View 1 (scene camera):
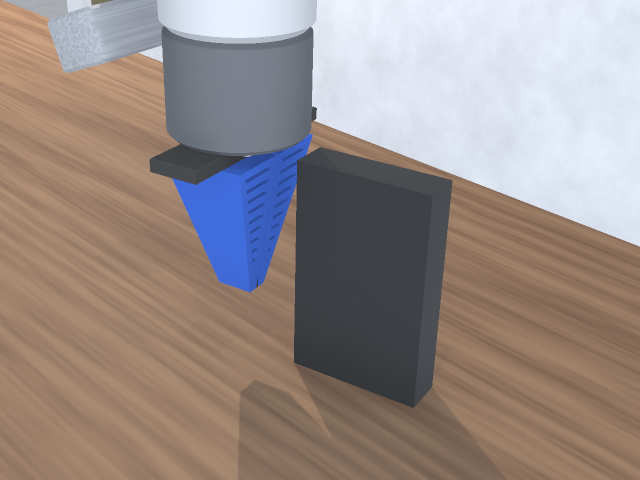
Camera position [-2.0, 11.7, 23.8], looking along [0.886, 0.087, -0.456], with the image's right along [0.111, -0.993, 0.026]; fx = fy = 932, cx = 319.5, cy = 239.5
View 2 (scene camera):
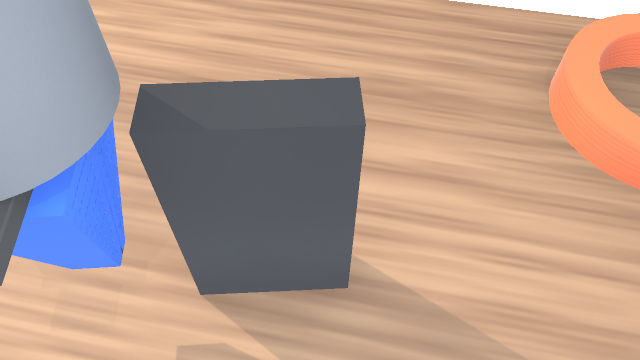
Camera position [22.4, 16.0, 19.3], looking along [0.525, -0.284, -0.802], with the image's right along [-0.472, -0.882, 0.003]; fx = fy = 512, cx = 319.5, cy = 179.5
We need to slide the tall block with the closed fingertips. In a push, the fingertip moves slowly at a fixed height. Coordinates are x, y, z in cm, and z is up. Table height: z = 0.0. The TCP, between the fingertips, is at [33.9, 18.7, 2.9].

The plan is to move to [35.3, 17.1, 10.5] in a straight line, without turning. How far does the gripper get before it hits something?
All the way
